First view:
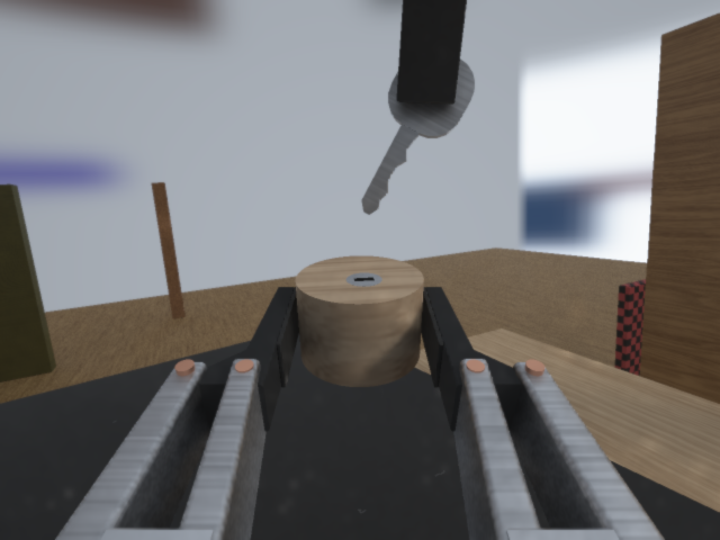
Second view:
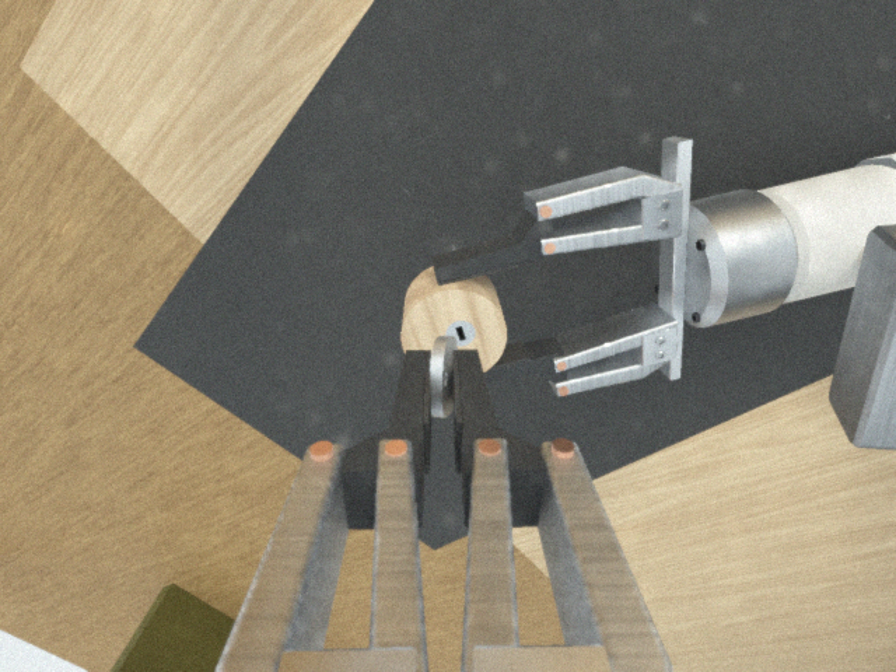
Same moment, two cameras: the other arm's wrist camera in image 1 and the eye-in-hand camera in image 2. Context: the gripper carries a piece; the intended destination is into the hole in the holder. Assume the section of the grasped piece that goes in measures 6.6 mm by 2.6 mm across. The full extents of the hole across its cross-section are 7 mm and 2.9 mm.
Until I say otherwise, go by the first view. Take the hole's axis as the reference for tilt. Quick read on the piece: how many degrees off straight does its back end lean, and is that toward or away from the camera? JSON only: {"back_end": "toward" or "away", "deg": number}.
{"back_end": "away", "deg": 9}

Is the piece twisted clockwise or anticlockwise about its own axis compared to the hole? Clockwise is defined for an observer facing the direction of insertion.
clockwise

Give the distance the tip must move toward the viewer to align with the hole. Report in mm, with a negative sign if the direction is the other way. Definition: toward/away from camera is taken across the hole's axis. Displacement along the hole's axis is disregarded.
-0.8

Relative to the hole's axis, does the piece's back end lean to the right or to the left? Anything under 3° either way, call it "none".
right

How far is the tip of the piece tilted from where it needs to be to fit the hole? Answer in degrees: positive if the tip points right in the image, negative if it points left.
-29°

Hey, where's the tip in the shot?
(366, 213)

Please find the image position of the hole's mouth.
(364, 279)

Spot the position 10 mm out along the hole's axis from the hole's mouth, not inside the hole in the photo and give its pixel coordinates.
(363, 252)

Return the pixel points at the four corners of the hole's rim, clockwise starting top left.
(353, 278), (373, 277), (374, 280), (354, 281)

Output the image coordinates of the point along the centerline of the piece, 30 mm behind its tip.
(412, 127)

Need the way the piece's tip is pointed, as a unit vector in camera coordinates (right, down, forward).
[-0.47, 0.86, 0.19]

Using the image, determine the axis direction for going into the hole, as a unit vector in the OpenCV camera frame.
[0.01, 0.93, 0.36]

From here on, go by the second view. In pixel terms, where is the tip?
(465, 361)

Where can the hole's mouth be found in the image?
(460, 333)

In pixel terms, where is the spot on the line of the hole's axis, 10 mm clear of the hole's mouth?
(462, 345)

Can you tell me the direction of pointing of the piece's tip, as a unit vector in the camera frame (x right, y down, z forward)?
[0.19, -0.05, 0.98]

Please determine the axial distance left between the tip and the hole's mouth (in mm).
23.6 mm

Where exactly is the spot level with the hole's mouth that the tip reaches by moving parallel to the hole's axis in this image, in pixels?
(462, 331)

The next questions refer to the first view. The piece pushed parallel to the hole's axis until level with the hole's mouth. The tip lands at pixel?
(366, 280)

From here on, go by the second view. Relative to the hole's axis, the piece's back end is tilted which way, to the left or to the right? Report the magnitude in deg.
left, 10°

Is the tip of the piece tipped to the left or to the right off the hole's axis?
right
